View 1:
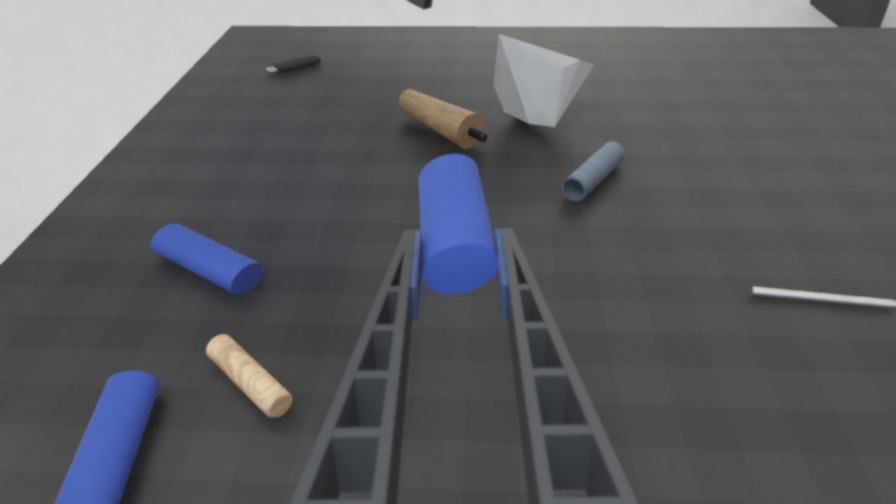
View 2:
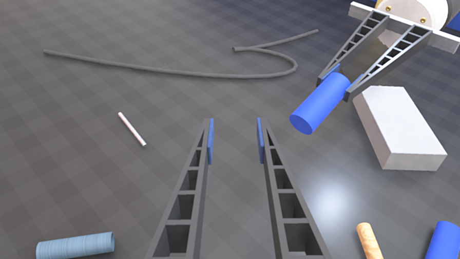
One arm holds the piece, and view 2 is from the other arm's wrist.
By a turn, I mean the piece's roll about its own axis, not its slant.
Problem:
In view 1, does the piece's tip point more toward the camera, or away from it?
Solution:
Away
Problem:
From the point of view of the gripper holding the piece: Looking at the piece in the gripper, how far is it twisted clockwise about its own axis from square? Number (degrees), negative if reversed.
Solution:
-16.3
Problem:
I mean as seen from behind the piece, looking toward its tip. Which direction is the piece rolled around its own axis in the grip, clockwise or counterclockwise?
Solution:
Counterclockwise
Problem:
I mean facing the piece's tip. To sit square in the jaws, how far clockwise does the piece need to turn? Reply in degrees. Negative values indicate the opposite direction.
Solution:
-16.3
